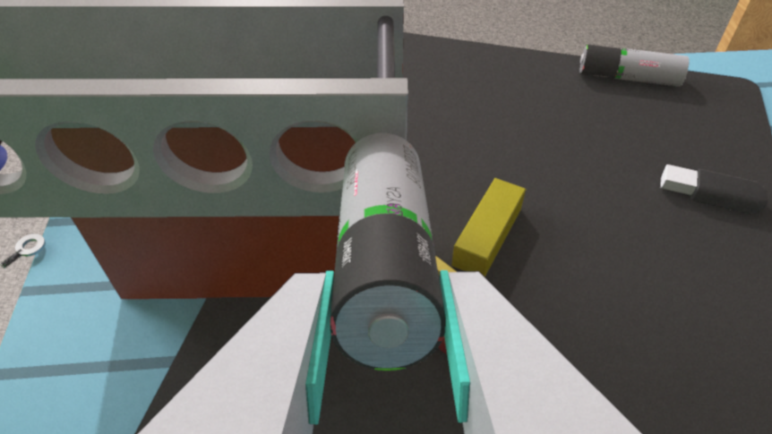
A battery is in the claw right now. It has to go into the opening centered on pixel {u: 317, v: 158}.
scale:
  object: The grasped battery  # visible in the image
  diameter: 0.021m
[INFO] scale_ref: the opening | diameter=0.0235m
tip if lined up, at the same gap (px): (316, 166)
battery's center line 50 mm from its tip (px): (386, 267)
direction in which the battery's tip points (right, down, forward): [-0.04, -0.52, 0.85]
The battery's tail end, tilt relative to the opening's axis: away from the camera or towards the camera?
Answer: towards
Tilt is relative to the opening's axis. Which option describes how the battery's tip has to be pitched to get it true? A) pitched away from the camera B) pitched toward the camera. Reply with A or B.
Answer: B
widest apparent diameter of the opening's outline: 84 px
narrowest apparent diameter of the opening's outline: 62 px
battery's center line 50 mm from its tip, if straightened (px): (382, 319)
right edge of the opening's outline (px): (359, 161)
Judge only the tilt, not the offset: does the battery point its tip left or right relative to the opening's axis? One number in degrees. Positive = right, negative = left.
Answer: +1
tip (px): (382, 167)
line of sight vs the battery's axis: 24°
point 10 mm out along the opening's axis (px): (315, 183)
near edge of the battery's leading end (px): (385, 132)
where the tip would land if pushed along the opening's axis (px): (382, 160)
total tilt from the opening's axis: 19°
